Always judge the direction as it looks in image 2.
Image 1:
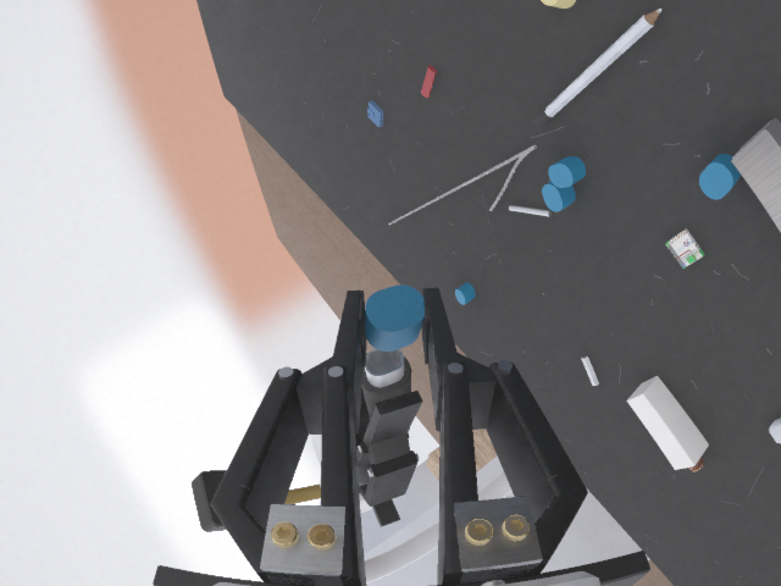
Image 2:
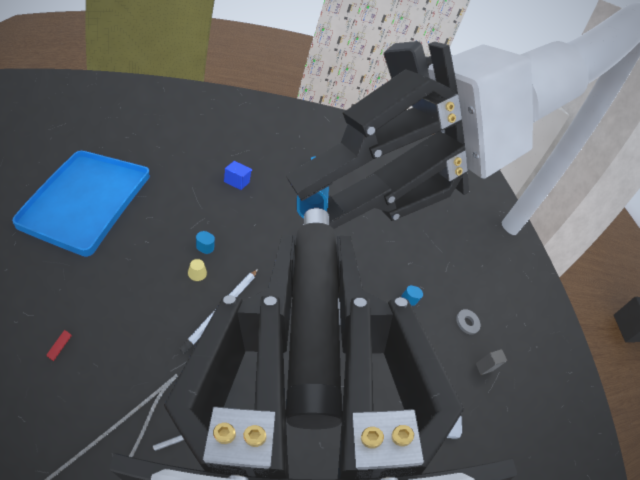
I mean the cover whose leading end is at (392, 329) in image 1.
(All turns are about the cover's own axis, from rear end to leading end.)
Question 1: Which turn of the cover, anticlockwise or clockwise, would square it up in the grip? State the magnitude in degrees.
21 degrees anticlockwise
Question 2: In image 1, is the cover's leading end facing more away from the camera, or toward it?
away
